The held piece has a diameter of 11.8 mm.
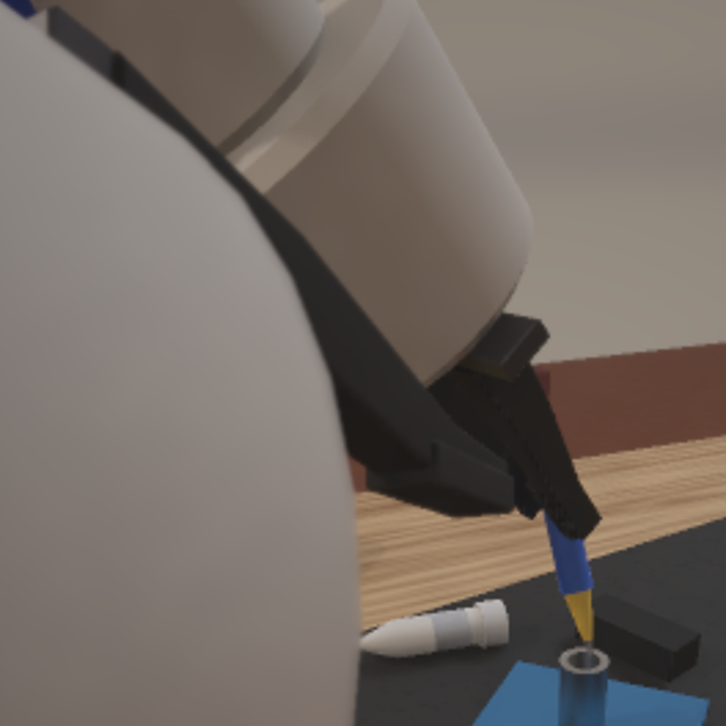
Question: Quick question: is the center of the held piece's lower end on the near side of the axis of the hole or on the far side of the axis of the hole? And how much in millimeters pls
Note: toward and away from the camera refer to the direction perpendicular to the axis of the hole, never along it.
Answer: 1.8 mm to the near side
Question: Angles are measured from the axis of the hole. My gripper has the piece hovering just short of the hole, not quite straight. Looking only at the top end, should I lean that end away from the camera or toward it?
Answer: Toward the camera.
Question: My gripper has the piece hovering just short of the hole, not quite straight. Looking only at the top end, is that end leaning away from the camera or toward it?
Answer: Away from the camera.
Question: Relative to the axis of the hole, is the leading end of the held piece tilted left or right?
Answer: Right
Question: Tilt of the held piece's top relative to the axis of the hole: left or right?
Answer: Left
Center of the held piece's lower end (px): (591, 656)
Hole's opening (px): (584, 660)
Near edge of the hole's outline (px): (583, 669)
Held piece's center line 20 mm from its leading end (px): (579, 602)
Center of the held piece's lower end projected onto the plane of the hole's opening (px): (591, 663)
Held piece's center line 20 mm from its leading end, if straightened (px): (594, 607)
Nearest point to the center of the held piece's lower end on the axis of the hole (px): (584, 653)
